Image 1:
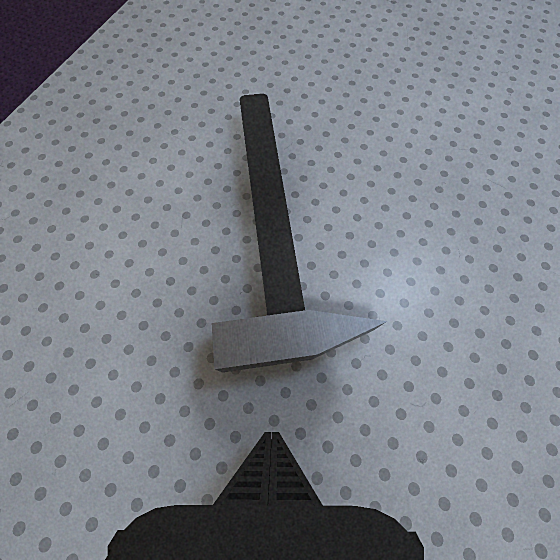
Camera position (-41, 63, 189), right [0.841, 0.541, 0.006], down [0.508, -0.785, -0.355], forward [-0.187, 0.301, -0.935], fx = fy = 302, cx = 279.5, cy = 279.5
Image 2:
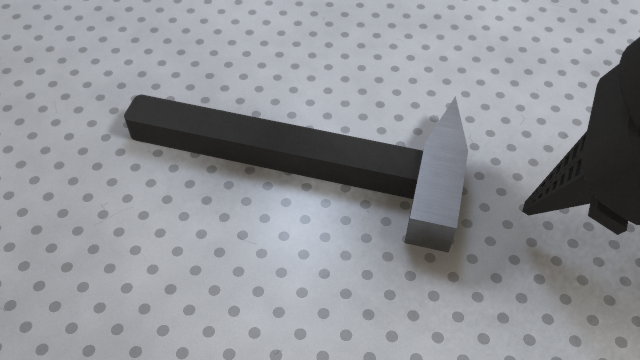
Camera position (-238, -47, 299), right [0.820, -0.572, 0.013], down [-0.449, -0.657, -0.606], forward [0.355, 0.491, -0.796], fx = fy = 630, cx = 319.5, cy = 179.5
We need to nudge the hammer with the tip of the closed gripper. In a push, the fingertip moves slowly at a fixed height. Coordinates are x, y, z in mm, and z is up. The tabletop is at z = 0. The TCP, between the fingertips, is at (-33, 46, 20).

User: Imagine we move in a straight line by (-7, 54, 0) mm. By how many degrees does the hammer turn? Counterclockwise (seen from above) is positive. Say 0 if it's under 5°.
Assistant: 12

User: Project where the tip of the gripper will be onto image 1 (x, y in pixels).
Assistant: (314, 336)

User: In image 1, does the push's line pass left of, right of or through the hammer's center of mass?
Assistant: Right of it

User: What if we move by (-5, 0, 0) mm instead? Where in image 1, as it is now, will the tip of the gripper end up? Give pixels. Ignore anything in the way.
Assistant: (263, 430)

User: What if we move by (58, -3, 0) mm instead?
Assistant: (373, 517)
